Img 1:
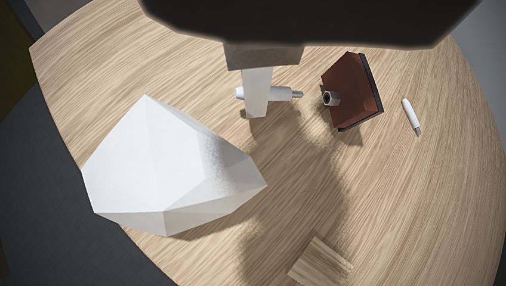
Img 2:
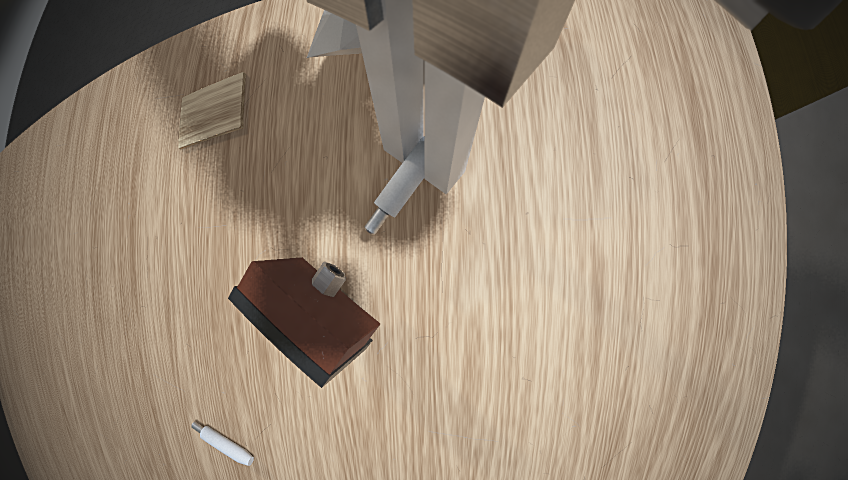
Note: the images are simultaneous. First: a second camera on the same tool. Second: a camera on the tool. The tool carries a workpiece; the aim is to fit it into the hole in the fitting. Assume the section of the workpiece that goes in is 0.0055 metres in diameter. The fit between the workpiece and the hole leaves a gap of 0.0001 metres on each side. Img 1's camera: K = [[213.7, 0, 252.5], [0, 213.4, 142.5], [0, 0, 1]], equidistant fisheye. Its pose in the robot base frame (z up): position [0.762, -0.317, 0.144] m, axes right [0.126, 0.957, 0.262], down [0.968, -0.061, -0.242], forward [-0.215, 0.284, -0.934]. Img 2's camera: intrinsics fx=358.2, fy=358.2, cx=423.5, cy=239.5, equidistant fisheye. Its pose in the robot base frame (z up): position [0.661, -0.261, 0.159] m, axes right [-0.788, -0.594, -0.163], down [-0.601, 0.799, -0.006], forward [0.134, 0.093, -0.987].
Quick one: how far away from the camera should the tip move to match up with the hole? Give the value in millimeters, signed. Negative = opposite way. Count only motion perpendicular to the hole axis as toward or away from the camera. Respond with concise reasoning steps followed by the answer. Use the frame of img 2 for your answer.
Img 2: tip at (368, 231), hole at (335, 270)
Img 1: tip at (302, 94), hole at (326, 98)
Let g be the gap along the axis, d the offset away from img 2's camera, and s the offset to the right in img 2
s ≈ 2.4 mm
In img 2 it looks 20.5 mm out along the axis: 0.95 g + 0.3 d = 20.5
In img 1 it looks -2.0 mm across the axis (down is positive): 0.67 d - 0.74 s = -2.0
Solving: g = 21.7 mm, d = -0.3 mm
Answer: 0.3
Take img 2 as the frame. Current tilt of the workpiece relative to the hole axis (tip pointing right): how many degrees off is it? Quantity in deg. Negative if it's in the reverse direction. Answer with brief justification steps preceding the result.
Tip at (368, 231)
30 mm back along its center line: (412, 171)
If it were straight, that would be at (412, 171)
The difference has a component of 0.0 px left
At about 2.49 px/mm, that's 0.0 / 2.49 = 0.0 mm
Its rear end leans asin(0.0 / 30) = 0° that way
Answer: 0
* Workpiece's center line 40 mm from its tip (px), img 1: (249, 93)
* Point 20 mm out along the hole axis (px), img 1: (304, 97)
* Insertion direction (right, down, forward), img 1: [0.96, -0.06, 0.28]
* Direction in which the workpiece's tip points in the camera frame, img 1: [0.96, -0.06, 0.28]
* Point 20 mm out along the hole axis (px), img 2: (361, 231)
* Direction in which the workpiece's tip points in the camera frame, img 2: [-0.59, 0.80, 0.09]
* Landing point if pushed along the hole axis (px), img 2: (339, 273)
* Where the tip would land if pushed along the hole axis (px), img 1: (325, 95)
